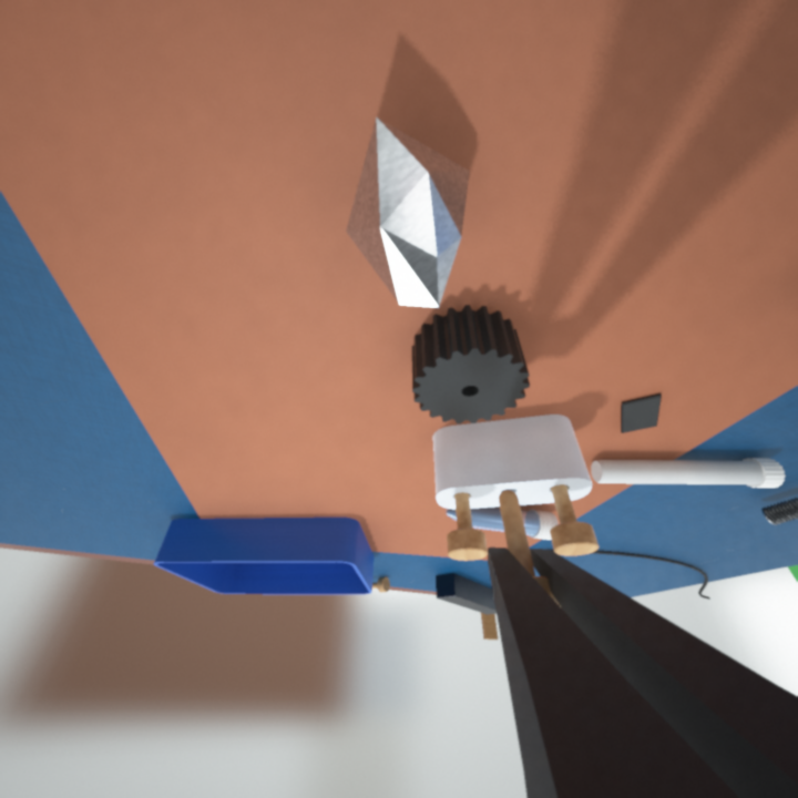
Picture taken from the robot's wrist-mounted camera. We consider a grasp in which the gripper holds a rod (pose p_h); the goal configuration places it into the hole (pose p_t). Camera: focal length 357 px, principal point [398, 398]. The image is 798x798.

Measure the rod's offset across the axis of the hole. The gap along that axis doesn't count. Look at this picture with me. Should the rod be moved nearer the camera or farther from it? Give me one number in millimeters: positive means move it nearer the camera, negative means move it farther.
-35.4 mm
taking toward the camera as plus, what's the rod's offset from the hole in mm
+35.4 mm
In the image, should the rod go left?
No
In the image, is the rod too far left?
Yes
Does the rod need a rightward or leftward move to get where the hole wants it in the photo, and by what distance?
Rightward, 0.9 mm
